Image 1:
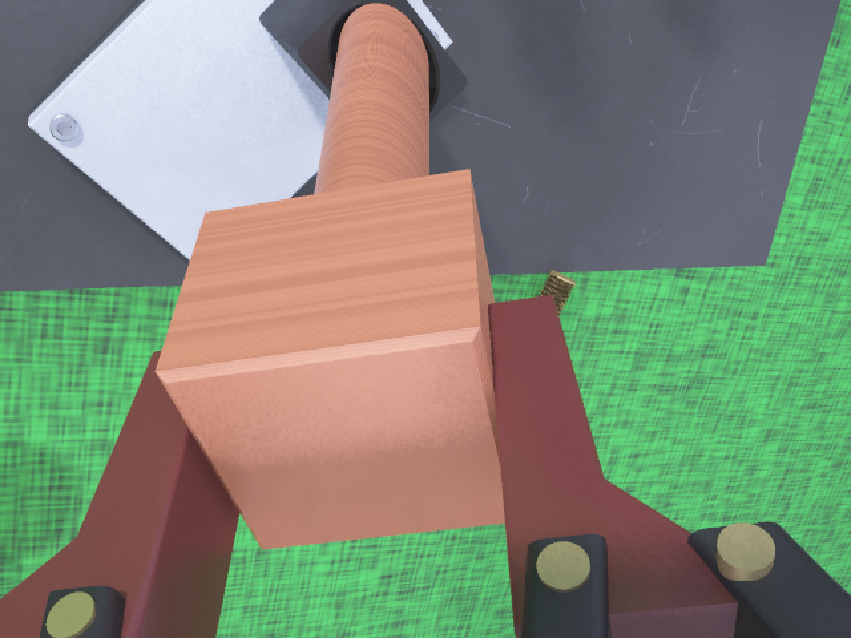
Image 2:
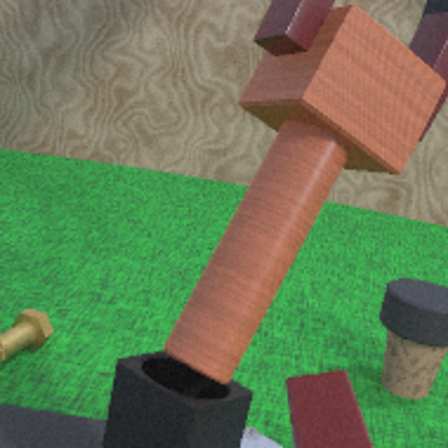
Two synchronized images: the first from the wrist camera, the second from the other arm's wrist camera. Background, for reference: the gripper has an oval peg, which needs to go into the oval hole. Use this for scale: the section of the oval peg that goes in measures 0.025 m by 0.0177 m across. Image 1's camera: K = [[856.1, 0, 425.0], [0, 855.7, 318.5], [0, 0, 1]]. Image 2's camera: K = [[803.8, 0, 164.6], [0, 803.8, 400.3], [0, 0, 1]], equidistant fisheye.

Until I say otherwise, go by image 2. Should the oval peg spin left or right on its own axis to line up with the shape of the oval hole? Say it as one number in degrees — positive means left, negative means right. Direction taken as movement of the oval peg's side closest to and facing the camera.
-25
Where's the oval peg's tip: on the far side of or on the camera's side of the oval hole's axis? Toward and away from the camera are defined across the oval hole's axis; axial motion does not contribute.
camera's side
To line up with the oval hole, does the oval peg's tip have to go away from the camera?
yes
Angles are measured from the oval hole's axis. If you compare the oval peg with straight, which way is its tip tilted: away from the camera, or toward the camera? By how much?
Toward the camera, 19 degrees
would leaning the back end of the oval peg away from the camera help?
no
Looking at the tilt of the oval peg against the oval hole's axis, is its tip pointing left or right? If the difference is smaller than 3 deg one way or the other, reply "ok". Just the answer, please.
left
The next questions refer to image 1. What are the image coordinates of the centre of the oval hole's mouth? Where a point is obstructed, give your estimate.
(386, 67)
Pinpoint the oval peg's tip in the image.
(384, 62)
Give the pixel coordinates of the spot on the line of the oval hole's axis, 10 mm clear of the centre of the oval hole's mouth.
(401, 78)
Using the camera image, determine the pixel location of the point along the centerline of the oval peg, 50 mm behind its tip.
(373, 209)
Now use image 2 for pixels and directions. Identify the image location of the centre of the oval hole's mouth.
(184, 376)
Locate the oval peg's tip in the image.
(194, 366)
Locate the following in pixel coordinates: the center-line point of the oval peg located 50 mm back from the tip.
(283, 199)
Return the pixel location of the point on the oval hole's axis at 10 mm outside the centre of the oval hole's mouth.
(192, 341)
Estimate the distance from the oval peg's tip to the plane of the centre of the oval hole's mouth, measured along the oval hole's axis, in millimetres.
4 mm
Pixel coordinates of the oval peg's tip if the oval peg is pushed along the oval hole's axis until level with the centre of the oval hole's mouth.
(191, 380)
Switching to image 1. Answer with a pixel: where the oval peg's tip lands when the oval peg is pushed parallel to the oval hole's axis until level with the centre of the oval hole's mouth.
(378, 58)
